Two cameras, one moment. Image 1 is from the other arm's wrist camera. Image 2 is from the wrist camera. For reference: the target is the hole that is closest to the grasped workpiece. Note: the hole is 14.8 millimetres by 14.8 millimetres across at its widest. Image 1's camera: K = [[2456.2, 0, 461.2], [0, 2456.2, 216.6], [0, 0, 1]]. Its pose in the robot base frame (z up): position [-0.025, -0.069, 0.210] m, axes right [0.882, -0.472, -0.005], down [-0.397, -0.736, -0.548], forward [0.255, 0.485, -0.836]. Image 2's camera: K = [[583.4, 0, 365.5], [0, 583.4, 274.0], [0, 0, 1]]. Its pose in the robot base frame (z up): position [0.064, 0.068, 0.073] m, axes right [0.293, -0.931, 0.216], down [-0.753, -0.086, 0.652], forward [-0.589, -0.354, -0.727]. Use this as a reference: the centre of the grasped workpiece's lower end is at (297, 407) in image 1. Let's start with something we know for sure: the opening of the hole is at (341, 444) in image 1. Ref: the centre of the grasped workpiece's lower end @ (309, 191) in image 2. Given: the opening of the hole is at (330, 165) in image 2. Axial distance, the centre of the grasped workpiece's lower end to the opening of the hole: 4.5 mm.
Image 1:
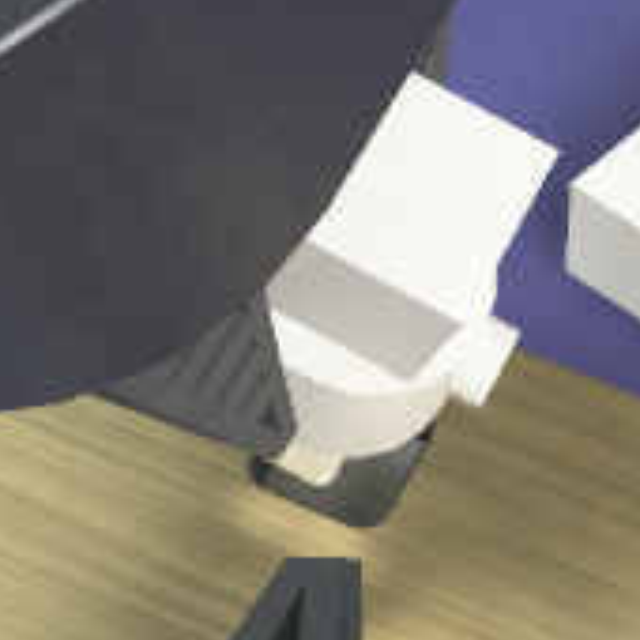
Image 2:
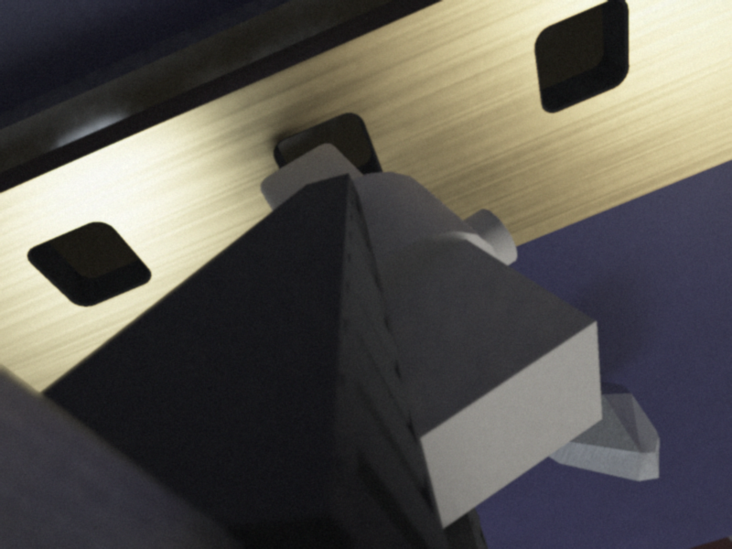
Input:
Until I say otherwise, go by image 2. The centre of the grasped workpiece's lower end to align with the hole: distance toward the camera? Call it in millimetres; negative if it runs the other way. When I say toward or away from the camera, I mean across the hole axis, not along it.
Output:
1

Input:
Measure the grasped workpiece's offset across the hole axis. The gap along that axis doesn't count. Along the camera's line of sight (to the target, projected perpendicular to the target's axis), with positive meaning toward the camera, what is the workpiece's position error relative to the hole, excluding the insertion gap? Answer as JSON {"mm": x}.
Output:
{"mm": -1}

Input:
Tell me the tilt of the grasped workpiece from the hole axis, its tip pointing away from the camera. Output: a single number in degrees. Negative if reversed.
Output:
1

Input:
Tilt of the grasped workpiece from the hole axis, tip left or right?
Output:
left

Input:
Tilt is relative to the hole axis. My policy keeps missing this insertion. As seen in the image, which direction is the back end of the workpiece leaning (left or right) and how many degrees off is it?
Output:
Right, 14 degrees

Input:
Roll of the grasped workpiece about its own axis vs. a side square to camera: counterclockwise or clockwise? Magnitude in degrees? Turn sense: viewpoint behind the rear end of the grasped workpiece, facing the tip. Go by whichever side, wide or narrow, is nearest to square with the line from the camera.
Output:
clockwise, 10°
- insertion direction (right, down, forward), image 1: [0.01, 0.55, 0.84]
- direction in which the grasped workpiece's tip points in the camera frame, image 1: [-0.20, 0.43, 0.88]
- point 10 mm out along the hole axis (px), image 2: (341, 198)
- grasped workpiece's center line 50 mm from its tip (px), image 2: (489, 414)
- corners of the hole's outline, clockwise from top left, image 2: (271, 147), (356, 110), (384, 182), (306, 214)
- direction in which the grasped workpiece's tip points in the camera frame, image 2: [-0.44, -0.55, 0.71]
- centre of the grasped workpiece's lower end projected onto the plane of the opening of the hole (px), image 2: (305, 177)
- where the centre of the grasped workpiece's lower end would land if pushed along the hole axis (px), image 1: (300, 428)
